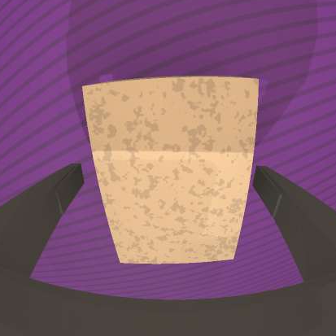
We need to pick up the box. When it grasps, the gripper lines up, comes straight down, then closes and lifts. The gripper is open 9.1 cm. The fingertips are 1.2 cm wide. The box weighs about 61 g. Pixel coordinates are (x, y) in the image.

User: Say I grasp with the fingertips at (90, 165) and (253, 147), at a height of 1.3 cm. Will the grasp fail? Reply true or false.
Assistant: false
